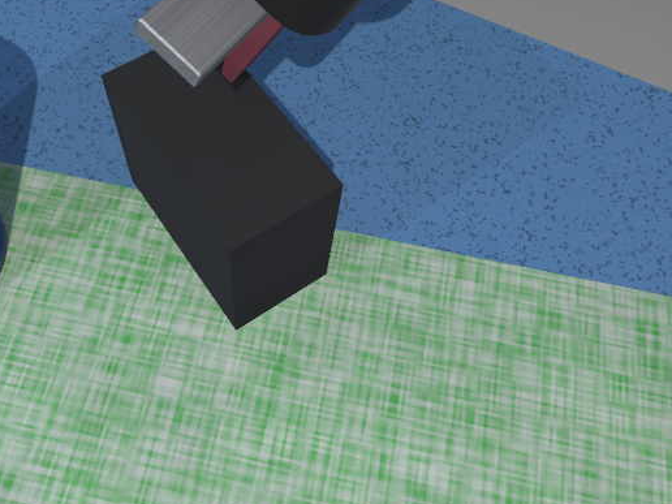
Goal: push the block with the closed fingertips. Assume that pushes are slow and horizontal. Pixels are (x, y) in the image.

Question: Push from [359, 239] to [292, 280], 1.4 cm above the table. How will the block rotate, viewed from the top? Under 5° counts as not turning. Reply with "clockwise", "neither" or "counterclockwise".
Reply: clockwise

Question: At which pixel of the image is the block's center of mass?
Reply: [221, 182]

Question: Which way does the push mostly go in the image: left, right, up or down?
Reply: left
